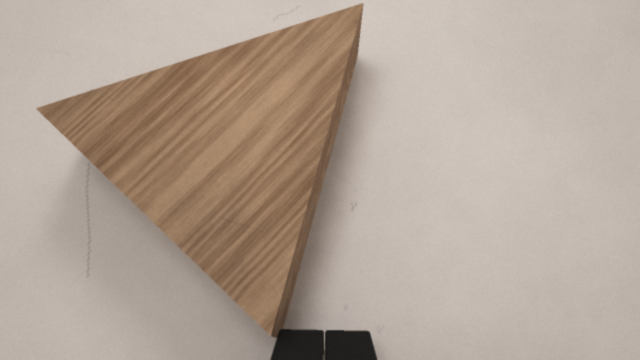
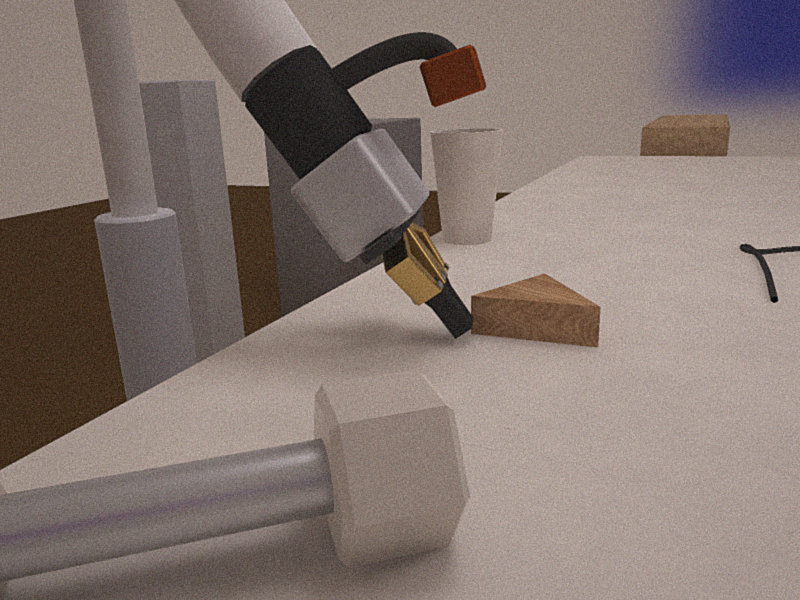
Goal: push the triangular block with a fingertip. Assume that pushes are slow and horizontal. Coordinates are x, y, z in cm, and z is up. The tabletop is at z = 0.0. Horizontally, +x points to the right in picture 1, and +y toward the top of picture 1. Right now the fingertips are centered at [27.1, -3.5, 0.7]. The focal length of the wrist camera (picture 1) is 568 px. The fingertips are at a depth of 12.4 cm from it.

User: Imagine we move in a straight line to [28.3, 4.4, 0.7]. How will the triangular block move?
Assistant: It slides along with almost no turn.

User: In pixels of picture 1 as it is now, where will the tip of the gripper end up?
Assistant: [371, 33]
